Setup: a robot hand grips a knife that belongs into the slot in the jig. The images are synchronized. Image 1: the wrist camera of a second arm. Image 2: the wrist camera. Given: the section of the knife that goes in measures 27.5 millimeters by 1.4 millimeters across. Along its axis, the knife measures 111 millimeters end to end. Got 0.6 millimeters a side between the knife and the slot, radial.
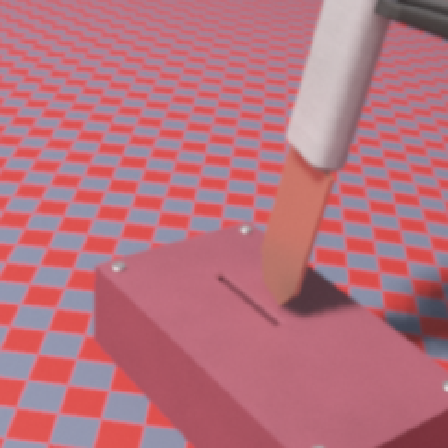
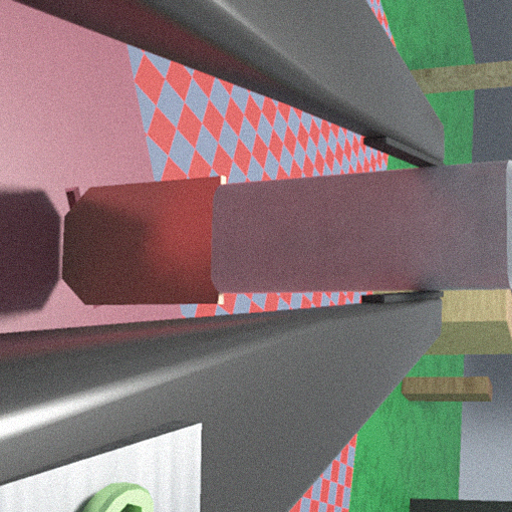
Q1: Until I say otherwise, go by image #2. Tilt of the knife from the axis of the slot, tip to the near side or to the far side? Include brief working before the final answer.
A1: If it were straight, the knife would be seen about 48° from end-on
It's seen about 40° from end-on
Its tail end leans 48 - 40 = 8° to the near side, so its tip points to the far side
=> Far side
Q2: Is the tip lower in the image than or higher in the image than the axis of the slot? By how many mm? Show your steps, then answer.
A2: Tip at (64, 247), slot at (86, 248)
Gap along the axis ≈ 0.8 mm
Pushed straight in, it lands at (61, 247)
Its miss has a component of 2.1 px toward the top of the picture
Scale that way ≈ 4.12 px/mm
Offset = 2.1 / 4.12 = 0.5 mm
=> 0.5 mm higher
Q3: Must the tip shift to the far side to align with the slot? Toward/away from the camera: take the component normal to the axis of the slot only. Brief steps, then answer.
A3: Image #2: tip at (64, 247), slot at (86, 248)
Image #1: tip at (271, 292), slot at (248, 297)
Let g be the gap along the axis, d the offset away from image #2's camera, and s the offset downward in image #2
s ≈ -0.5 mm
In image #2 it looks -4.4 mm out along the axis: 0.76 g + 0.66 d = -4.4
In image #1 it looks 2.7 mm out along the axis: 0.83 g - 0.29 d + 0.47 s = 2.7
Solving: g = 0.9 mm, d = -7.7 mm
=> Yes
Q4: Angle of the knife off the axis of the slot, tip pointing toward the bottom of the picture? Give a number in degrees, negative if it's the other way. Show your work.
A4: Tip at (64, 247)
50 mm back along its center line: (242, 238)
If it were straight, that would be at (260, 237)
The difference has a component of 0.0 px toward the bottom of the picture
At about 4.62 px/mm, that's 0.0 / 4.62 = 0.0 mm
Its tail end leans asin(0.0 / 50) = 0° that way
=> 0
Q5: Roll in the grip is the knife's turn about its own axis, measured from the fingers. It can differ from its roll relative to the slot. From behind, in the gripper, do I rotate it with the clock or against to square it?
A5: against
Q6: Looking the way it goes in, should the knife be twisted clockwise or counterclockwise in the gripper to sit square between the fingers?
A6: It should be twisted counterclockwise in the gripper.
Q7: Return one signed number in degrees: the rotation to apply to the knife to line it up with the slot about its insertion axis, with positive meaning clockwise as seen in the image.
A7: -19
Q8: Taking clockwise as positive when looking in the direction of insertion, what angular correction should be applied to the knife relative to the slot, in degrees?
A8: -19°
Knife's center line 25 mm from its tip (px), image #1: (293, 220)
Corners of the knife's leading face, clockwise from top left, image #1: (262, 279), (264, 279), (281, 306), (279, 306)
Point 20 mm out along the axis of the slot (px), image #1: (256, 240)
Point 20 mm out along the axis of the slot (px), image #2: (158, 244)
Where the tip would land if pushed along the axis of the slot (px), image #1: (271, 294)
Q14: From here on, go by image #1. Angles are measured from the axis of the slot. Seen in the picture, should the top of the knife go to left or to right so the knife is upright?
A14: left
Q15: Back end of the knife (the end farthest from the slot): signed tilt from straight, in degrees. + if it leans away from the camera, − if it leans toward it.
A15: 4°
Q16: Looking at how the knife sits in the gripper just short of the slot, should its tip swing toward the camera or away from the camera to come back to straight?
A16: Its tip should swing 4° away from the camera.
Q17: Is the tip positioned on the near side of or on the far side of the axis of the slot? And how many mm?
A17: 3.7 mm to the far side
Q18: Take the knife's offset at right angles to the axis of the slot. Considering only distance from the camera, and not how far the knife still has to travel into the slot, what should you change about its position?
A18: Move it closer to the camera
